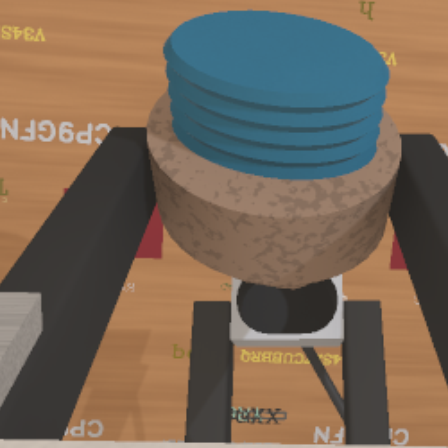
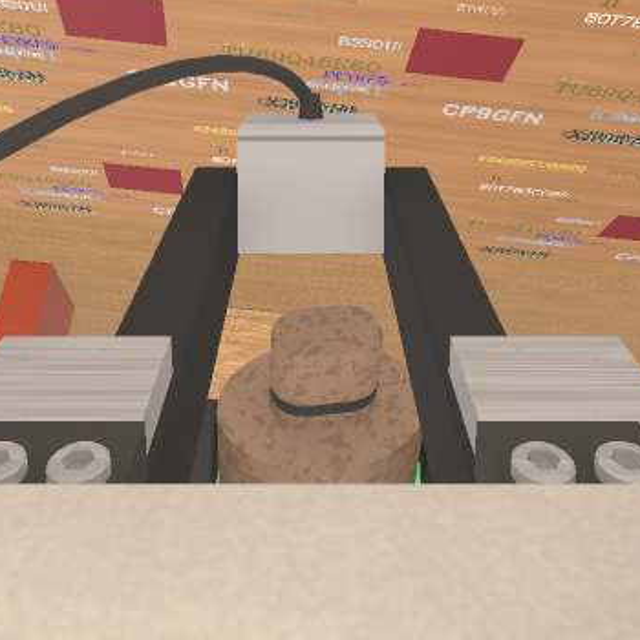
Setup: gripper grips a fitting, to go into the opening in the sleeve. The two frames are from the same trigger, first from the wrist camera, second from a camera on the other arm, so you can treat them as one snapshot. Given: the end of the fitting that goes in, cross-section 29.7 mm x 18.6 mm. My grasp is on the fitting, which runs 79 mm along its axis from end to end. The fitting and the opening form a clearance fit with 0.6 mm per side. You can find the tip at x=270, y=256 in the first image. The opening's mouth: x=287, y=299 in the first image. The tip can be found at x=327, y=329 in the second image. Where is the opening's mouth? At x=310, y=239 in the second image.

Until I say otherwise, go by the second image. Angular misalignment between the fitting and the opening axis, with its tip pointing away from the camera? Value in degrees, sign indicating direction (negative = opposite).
-20

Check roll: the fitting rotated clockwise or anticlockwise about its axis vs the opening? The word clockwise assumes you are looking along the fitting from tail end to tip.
clockwise

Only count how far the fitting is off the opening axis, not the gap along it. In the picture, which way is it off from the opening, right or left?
right

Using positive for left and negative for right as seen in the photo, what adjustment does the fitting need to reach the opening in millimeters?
+4.2 mm

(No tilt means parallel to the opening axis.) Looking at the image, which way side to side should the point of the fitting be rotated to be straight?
Left

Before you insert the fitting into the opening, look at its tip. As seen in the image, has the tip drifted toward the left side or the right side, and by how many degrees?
The right side, 2 degrees

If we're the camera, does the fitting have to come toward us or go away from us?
toward us

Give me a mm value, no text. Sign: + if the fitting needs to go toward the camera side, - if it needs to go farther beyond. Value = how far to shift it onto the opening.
7.9

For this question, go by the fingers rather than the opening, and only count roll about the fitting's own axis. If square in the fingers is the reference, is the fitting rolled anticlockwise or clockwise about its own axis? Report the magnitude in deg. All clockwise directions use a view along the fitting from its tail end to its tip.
clockwise, 10 deg
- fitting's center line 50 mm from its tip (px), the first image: x=273, y=141
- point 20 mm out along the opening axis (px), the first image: x=286, y=289
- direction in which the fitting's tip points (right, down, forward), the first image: [-0.03, 0.72, 0.70]
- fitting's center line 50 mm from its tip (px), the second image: x=318, y=461
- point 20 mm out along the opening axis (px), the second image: x=310, y=317
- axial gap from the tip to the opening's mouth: 26.6 mm
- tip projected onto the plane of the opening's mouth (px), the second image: x=327, y=230
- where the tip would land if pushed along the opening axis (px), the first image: x=273, y=272

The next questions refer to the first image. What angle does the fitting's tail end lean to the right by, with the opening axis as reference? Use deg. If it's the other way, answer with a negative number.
2

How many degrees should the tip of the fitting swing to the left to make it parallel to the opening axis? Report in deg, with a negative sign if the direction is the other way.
-2
